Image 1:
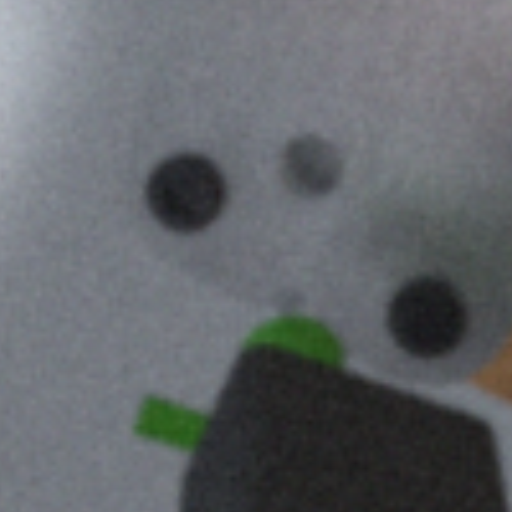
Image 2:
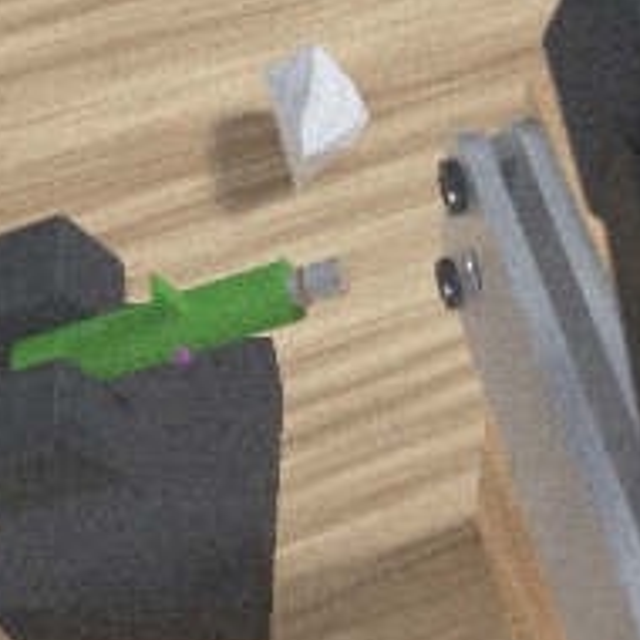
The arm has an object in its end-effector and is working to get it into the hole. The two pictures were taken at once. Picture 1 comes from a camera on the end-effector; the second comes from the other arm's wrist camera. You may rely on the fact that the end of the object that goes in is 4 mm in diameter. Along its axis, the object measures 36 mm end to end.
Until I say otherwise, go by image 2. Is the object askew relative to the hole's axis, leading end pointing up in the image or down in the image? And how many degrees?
Up, 3°
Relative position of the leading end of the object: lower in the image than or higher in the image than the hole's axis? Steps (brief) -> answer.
Leading end at [343, 274], hole at [475, 270]
Gap along the axis ≈ 12.0 mm
Pushed straight in, it lands at [457, 246]
Its miss has a component of 27.9 px up in the image
Scale that way ≈ 10.04 px/mm
Offset = 27.9 / 10.04 = 2.8 mm
Answer: Higher
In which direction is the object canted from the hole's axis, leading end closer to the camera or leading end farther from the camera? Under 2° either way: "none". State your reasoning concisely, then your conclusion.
If it were straight, the object would be seen about 86° from end-on
It's seen about 106° from end-on
Its back end leans 106 - 86 = 20° farther from the camera, so its leading end points closer to the camera
Answer: Closer
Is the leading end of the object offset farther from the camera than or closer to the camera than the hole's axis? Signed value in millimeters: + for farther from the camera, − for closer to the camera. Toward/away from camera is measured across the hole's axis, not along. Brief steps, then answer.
Image 2: leading end at [343, 274], hole at [475, 270]
Image 1: leading end at [291, 315], hole at [310, 168]
Let g be the gap along the axis, d the offset away from image 2's camera, and s the offset downward in image 2
s ≈ -2.8 mm
In image 2 it looks 13.0 mm out along the axis: 0.98 g + 0.18 d = 13.0
In image 1 it looks 6.5 mm across the axis (down is positive): 1.0 d + 0.04 s = 6.5
Solving: g = 12.1 mm, d = 6.6 mm
Answer: 6.6
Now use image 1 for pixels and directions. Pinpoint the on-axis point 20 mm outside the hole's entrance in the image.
[227, 235]
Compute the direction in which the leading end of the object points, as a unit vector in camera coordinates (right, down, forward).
[0.00, -0.37, 0.93]
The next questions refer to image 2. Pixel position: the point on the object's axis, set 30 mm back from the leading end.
[81, 354]
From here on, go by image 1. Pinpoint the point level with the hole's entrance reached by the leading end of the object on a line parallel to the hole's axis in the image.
[336, 268]
